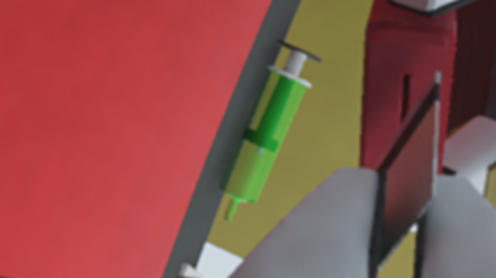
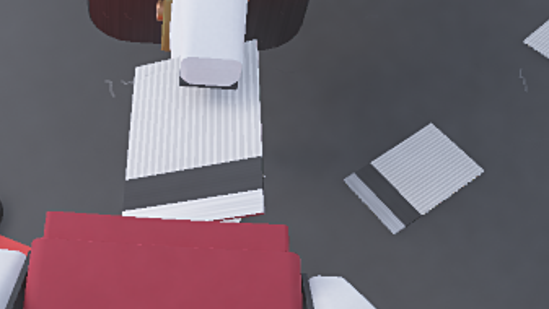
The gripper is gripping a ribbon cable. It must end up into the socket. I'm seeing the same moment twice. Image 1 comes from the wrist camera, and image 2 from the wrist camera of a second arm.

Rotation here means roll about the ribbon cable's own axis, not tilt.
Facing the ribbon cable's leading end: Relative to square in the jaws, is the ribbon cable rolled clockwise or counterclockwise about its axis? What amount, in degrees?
counterclockwise, 26 deg
